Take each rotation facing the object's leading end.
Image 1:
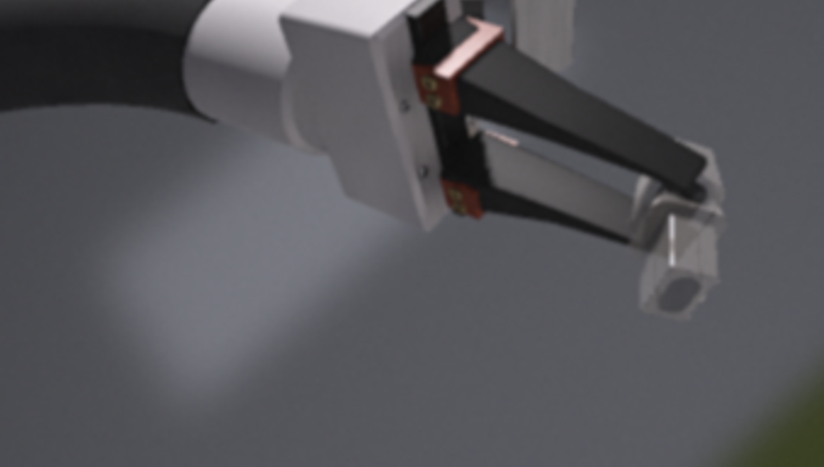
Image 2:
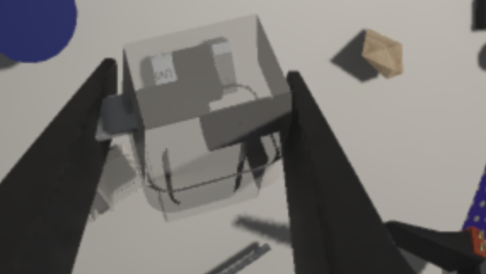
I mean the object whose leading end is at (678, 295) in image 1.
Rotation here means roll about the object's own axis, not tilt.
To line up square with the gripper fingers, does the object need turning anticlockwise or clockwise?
Anticlockwise
